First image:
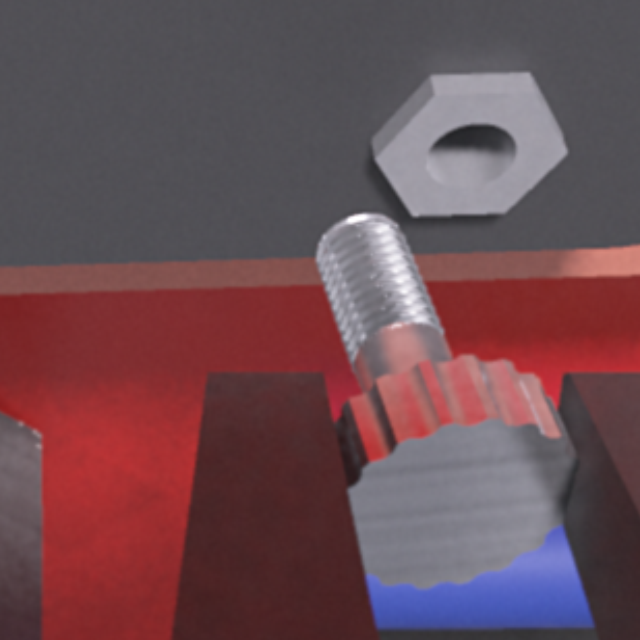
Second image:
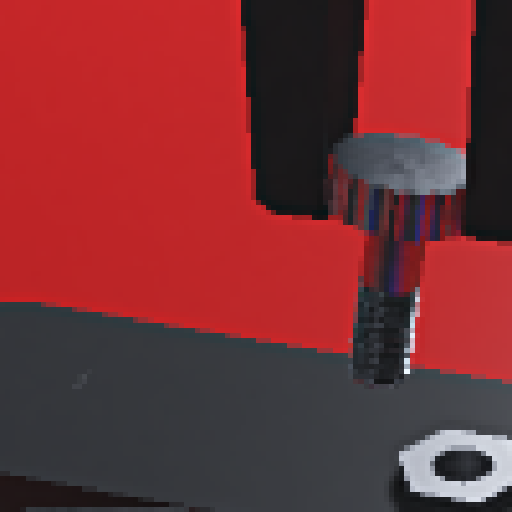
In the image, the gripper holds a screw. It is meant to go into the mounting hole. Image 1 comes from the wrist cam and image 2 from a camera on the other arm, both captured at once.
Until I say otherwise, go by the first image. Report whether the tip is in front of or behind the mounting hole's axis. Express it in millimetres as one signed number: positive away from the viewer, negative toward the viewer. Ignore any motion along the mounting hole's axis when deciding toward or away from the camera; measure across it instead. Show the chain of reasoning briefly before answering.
The first image: tip at (358, 246), mounting hole at (471, 156)
The second image: tip at (377, 374), mounting hole at (462, 464)
Let g be the gap along the axis, d the offset away from the first image's camera, and s the offset to the right in the first image
s ≈ -8.5 mm
In the first image it looks 3.9 mm out along the axis: 0.73 g + 0.69 d + 0.03 s = 3.9
In the second image it looks 8.9 mm out along the axis: 0.83 g - 0.56 d - 0.03 s = 8.9
Solving: g = 8.4 mm, d = -2.9 mm
Answer: -2.9
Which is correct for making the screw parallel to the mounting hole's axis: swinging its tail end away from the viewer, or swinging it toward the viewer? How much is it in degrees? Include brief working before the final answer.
Tip at (358, 246)
20 mm back along its center line: (443, 472)
If it were straight, that would be at (399, 502)
The difference has a component of 17.5 px toward the viewer
At about 9.51 px/mm, that's 17.5 / 9.51 = 1.8 mm
Its tail end leans asin(1.8 / 20) = 5° that way, so its tip points away from the viewer
Answer: 5° away
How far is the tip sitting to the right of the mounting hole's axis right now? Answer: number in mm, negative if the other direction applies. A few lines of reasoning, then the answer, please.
Tip at (358, 246), mounting hole at (471, 156)
Gap along the axis ≈ 8.6 mm
Pushed straight in, it lands at (343, 153)
Its miss has a component of 124.5 px to the left
Scale that way ≈ 14.74 px/mm
Offset = 124.5 / 14.74 = 8.4 mm
Answer: -8.4
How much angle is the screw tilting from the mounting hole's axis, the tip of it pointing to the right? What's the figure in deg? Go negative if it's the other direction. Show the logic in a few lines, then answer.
Tip at (358, 246)
20 mm back along its center line: (443, 472)
If it were straight, that would be at (399, 502)
The difference has a component of 49.1 px to the right
At about 17.52 px/mm, that's 49.1 / 17.52 = 2.8 mm
Its tail end leans asin(2.8 / 20) = 8° that way, so its tip points to the left
Answer: -8
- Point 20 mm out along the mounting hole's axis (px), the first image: (523, 386)
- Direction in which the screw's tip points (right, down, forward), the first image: [-0.15, -0.70, 0.70]
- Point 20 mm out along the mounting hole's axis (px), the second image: (461, 291)
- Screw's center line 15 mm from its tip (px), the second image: (396, 236)
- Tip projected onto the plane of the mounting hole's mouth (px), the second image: (379, 446)
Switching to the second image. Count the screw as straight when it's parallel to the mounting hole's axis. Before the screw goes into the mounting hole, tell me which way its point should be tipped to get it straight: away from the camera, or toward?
Away
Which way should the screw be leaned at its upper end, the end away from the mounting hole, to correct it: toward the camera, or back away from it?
Toward the camera
